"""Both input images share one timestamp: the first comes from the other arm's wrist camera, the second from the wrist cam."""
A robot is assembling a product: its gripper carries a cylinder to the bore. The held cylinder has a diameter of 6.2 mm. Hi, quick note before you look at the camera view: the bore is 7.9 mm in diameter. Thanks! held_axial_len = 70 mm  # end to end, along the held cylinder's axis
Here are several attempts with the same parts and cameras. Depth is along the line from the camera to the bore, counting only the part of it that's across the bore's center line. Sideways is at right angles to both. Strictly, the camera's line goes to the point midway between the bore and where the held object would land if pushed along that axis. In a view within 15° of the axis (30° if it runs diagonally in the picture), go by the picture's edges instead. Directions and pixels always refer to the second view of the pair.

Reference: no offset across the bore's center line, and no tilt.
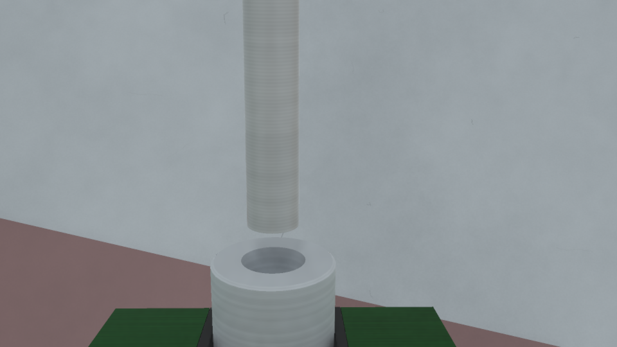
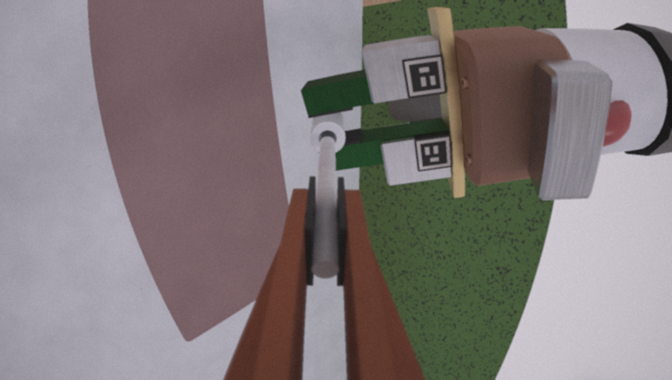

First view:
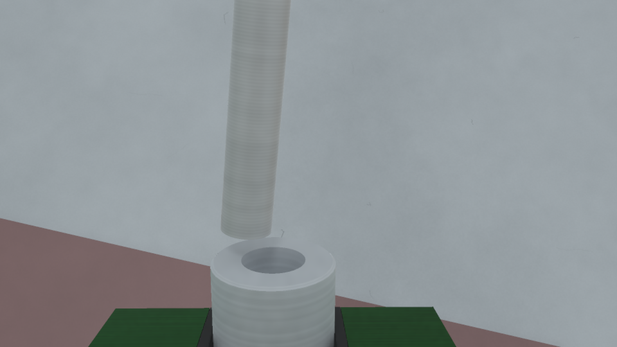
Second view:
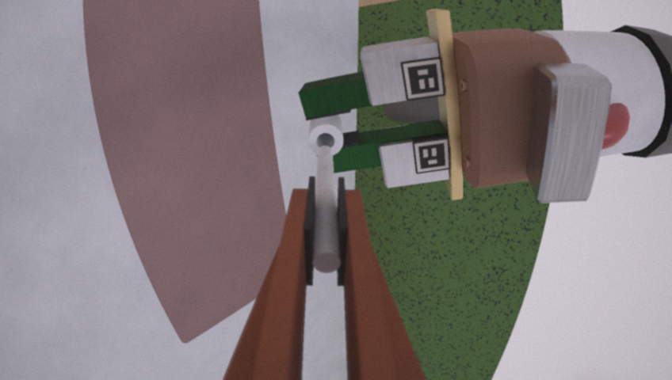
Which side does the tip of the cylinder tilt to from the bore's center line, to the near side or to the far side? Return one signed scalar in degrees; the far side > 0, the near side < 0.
5.3

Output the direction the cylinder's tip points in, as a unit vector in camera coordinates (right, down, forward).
[-0.05, -0.45, 0.89]

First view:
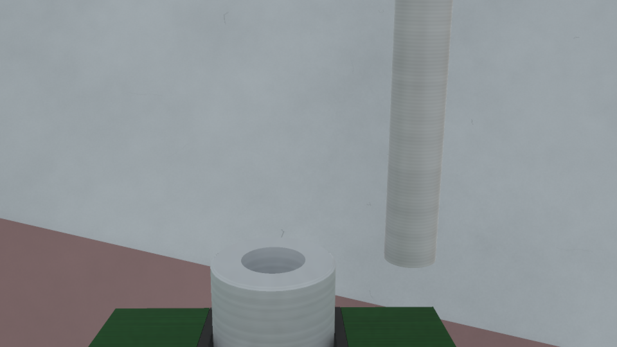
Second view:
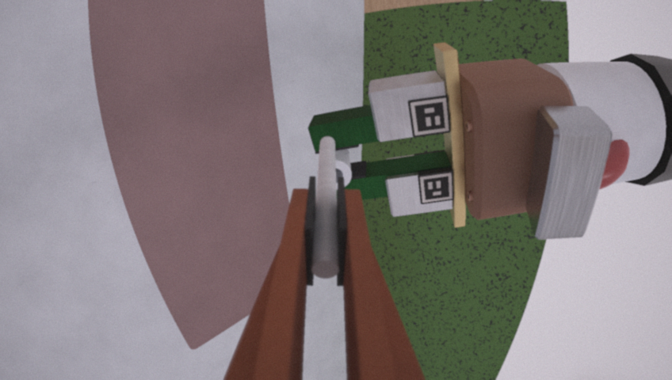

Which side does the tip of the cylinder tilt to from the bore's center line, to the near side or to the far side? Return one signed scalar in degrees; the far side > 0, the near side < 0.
0.0

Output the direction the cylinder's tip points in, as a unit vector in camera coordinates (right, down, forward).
[-0.03, -0.53, 0.85]

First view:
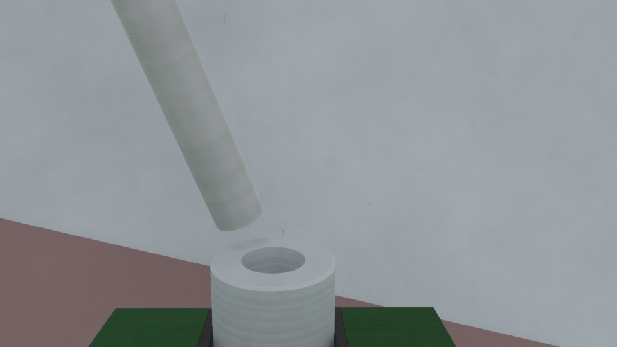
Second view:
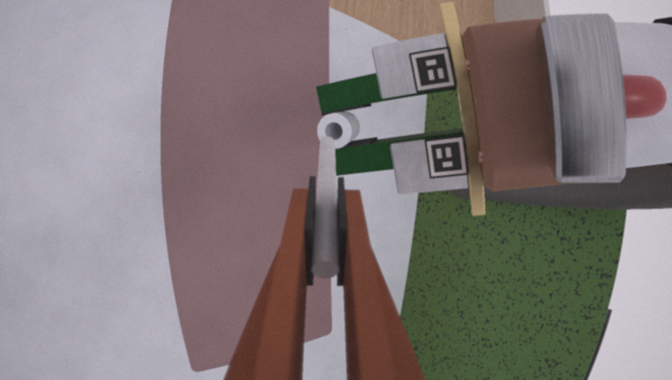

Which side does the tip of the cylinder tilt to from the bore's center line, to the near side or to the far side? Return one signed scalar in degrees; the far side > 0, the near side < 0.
6.1

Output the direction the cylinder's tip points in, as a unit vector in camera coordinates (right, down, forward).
[-0.03, -0.53, 0.85]

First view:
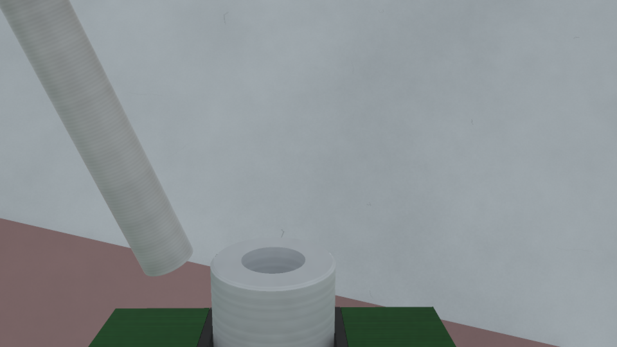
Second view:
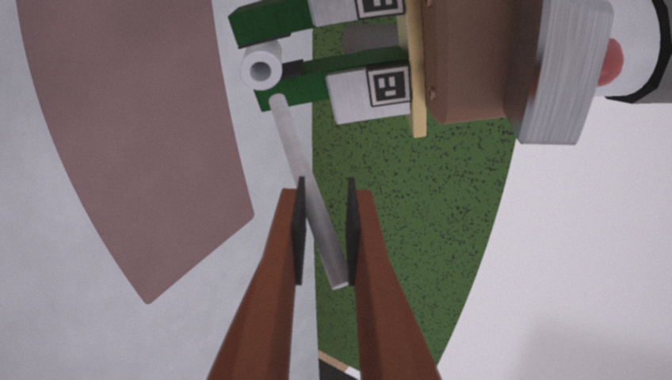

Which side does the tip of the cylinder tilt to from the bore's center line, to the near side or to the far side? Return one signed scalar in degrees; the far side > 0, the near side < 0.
-15.8

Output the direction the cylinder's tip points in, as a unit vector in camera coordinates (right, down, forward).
[-0.35, -0.83, 0.43]

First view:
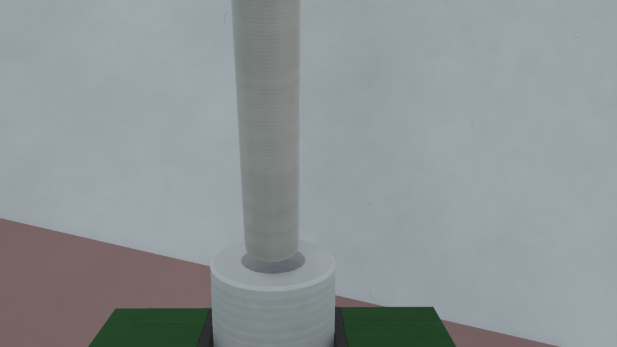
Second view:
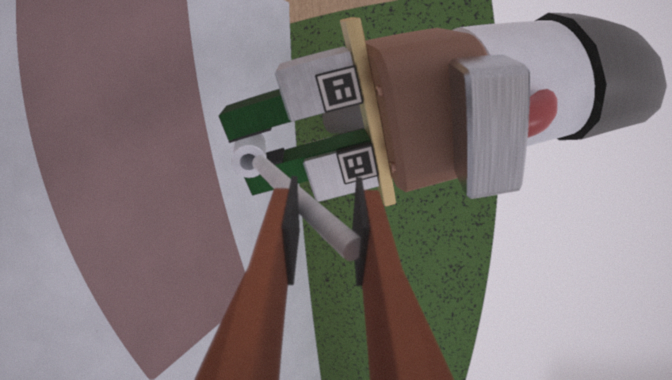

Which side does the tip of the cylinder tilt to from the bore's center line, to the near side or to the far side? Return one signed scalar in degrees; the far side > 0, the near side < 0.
7.3

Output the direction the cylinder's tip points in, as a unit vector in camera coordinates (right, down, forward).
[-0.53, -0.35, 0.77]
